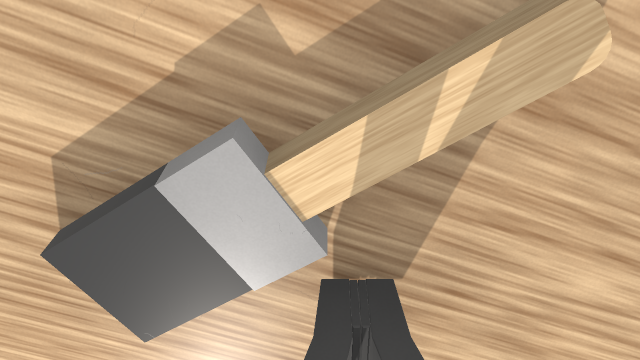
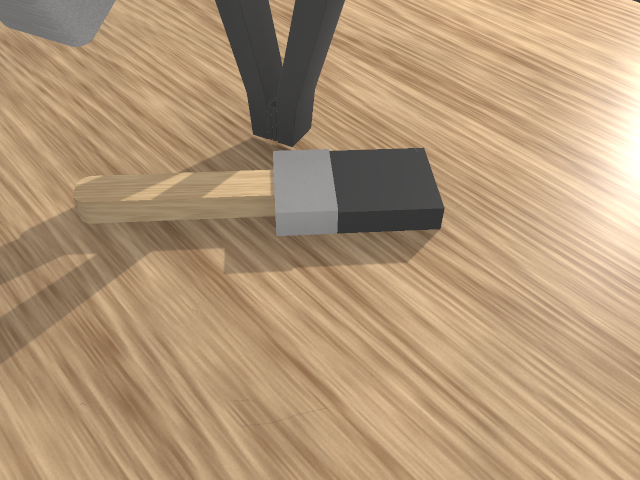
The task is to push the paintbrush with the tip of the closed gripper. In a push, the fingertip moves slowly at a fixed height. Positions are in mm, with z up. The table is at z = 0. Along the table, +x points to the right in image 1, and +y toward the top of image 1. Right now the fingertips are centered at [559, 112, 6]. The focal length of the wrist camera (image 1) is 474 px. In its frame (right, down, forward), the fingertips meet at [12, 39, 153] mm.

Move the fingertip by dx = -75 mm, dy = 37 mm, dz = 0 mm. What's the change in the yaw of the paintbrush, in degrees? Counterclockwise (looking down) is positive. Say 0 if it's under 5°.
-34

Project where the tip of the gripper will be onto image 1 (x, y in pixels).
[96, 203]

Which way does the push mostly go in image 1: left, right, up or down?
left
